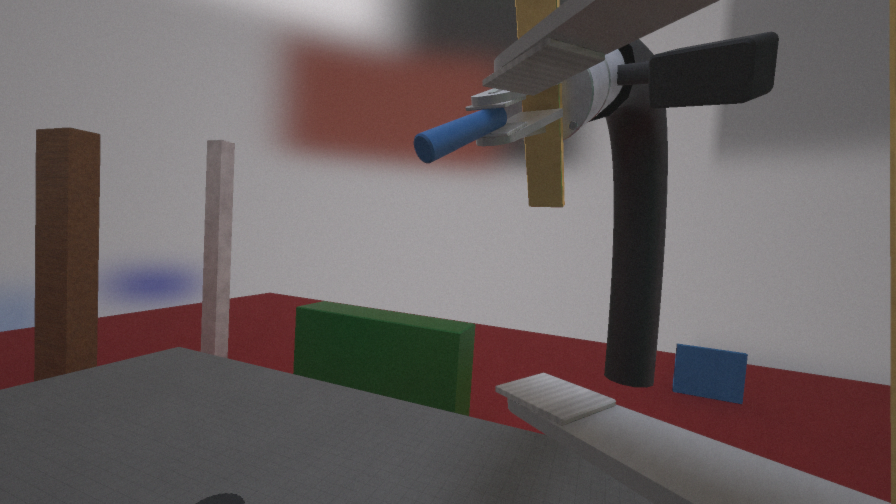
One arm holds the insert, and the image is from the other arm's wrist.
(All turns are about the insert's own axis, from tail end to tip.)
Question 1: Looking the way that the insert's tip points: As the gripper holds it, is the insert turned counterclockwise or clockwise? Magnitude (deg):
Clockwise, 16°
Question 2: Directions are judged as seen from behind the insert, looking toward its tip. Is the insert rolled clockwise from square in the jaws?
Yes
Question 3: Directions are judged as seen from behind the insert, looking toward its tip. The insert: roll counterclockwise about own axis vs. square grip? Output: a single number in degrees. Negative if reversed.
-16
